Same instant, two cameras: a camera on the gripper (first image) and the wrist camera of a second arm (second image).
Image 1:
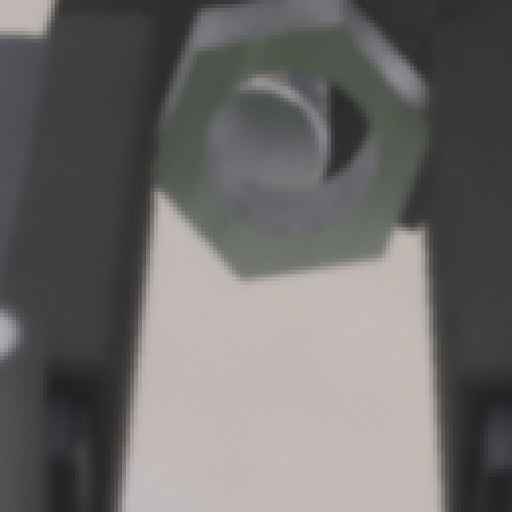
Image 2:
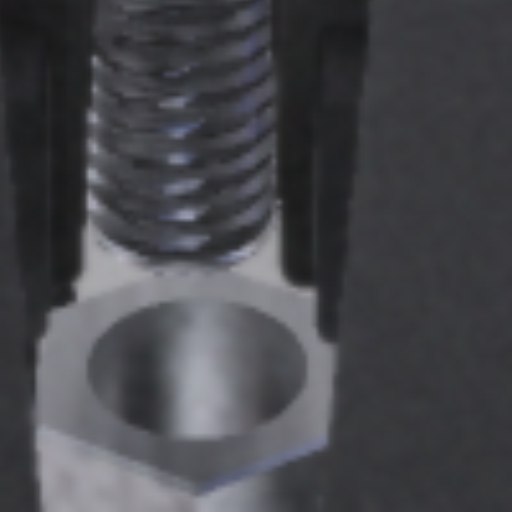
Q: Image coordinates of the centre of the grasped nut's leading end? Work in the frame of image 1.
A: (291,110)

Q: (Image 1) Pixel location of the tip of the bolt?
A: (256,151)

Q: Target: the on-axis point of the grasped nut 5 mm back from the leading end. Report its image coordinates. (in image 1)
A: (290,142)

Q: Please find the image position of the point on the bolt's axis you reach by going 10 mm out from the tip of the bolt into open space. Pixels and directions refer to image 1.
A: (252,209)

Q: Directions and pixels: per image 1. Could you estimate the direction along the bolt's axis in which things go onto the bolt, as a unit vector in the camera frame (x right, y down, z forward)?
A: [0.01, -0.15, 0.99]

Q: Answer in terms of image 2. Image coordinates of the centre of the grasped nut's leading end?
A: (197,366)

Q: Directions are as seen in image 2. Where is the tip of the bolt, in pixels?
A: (182,224)

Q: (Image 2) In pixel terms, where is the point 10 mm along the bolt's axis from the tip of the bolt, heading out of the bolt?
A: (181,436)

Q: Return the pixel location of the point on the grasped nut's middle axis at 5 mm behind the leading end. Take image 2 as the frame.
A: (198,470)

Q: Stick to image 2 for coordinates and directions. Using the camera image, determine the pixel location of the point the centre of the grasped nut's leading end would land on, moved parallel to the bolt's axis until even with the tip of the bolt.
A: (197,279)

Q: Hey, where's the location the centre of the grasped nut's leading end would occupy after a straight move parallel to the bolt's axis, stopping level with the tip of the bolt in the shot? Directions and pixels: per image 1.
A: (291,90)

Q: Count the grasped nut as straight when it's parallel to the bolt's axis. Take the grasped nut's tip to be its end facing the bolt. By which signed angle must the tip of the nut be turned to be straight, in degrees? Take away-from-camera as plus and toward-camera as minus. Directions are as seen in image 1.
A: +3°

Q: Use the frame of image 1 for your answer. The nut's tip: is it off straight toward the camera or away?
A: Toward, by 3°.

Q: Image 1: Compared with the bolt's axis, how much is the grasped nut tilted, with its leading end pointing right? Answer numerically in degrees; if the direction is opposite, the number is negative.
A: 0

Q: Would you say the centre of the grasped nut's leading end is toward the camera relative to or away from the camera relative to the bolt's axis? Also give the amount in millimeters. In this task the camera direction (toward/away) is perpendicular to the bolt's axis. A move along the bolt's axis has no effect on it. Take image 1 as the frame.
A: 3.6 mm toward

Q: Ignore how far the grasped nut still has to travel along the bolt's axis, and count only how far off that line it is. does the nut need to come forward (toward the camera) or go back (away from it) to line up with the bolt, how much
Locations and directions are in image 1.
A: back, 3.6 mm

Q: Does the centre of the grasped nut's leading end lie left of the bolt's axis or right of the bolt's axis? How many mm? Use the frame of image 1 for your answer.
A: 1.8 mm right

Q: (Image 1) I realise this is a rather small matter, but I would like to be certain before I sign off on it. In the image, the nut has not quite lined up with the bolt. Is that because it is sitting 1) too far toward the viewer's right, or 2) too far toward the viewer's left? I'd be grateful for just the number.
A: 1
